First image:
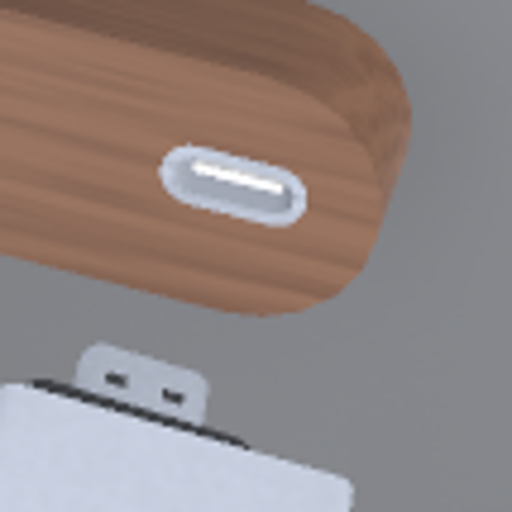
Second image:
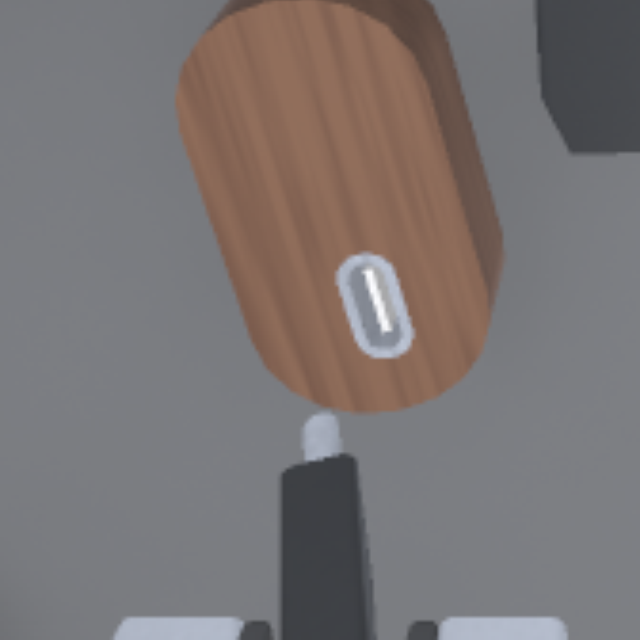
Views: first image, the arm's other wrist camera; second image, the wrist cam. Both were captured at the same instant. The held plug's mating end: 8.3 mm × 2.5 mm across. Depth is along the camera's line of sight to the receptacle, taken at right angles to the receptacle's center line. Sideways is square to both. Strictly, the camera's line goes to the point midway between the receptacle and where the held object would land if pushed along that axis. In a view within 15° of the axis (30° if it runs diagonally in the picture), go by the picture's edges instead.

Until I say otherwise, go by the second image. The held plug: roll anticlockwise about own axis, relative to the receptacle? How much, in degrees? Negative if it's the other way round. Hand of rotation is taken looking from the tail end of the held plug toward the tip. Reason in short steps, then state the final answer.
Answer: Across its tip, its midline runs from [307, 455] to [341, 447]
Matched to the receptacle, that would run from [308, 457] to [340, 445]
So it's rolled about 11° clockwise
So: -11
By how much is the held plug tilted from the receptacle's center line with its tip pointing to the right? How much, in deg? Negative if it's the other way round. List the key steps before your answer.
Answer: Tip at [324, 451]
10 mm back along its center line: [328, 561]
If it were straight, that would be at [287, 553]
The difference has a component of 41.5 px to the right
At about 14.25 px/mm, that's 41.5 / 14.25 = 2.9 mm
Its tail end leans asin(2.9 / 10) = 17° that way, so its tip points to the left
So: -17
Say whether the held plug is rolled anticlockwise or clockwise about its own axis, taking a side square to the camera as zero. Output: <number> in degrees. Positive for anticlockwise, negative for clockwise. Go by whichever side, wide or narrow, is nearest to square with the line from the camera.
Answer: +4
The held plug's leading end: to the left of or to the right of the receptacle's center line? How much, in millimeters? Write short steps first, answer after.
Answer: Tip at [324, 451], receptacle at [375, 306]
Gap along the axis ≈ 17.7 mm
Pushed straight in, it lands at [376, 307]
Its miss has a component of 1.2 px to the right
Scale that way ≈ 11.4 px/mm
Offset = 1.2 / 11.4 = 0.1 mm
So: Right, 0.1 mm
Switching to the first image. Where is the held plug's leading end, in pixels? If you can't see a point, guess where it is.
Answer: [144, 374]
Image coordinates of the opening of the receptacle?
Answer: [233, 185]
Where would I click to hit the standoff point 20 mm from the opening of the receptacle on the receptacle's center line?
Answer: [128, 402]
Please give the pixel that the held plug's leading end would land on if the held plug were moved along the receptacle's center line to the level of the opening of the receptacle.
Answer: [235, 185]
